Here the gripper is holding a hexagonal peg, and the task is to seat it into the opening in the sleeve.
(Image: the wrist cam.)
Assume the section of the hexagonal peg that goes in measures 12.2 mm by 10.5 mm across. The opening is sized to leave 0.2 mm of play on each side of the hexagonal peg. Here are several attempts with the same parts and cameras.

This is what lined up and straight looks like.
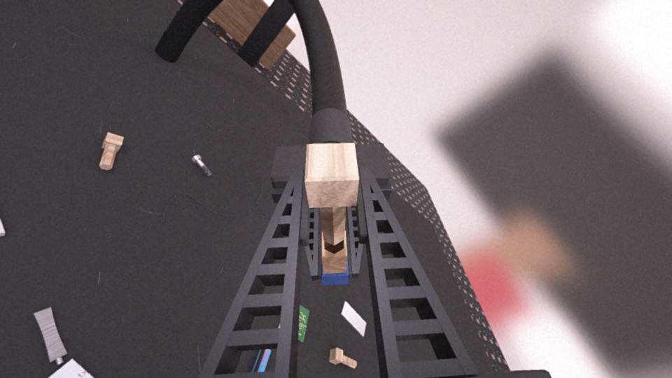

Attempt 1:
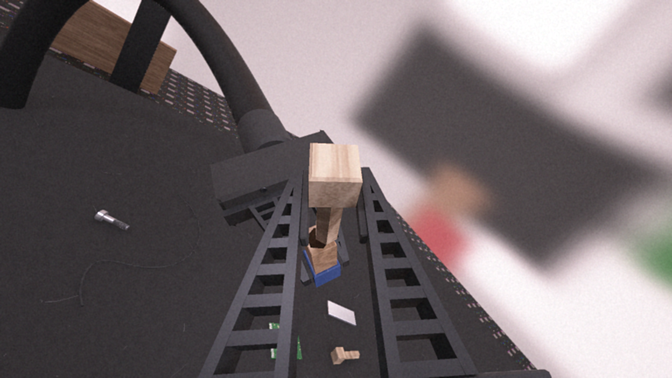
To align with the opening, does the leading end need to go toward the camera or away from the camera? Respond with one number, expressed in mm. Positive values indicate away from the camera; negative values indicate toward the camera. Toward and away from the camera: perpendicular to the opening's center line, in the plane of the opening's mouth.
-2

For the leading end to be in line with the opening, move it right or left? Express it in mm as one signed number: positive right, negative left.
-4

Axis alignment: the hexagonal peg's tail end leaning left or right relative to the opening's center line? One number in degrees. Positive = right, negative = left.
5

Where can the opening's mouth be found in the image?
[318, 238]

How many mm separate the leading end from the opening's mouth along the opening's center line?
1 mm

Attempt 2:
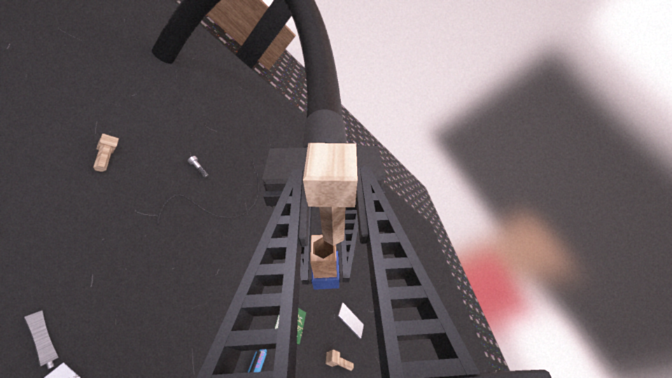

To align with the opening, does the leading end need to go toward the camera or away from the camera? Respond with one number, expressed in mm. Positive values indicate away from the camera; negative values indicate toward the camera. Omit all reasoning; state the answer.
-2

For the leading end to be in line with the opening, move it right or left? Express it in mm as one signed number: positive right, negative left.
-6

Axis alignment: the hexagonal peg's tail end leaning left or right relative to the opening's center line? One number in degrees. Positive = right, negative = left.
0

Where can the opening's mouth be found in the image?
[323, 247]

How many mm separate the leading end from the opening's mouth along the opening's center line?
10 mm

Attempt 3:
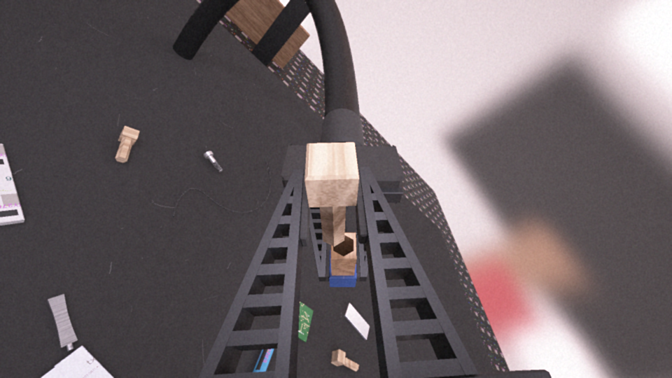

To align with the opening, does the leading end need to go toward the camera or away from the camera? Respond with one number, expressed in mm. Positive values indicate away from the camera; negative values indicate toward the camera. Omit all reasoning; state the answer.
-1

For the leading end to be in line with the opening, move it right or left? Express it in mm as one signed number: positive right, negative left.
5

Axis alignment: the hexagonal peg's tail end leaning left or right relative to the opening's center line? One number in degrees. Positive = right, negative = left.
0

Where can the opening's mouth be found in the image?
[343, 245]

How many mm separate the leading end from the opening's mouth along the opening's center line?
9 mm

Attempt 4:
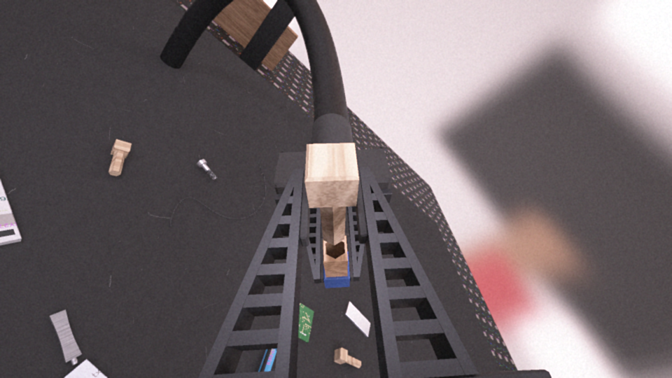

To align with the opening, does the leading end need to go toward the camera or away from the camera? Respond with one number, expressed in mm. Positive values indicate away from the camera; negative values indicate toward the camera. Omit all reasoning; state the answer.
0

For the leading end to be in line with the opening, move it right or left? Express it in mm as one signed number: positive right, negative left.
0

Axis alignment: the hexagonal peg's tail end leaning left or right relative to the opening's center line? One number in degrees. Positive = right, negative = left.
1

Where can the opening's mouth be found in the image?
[335, 248]

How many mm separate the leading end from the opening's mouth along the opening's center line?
17 mm
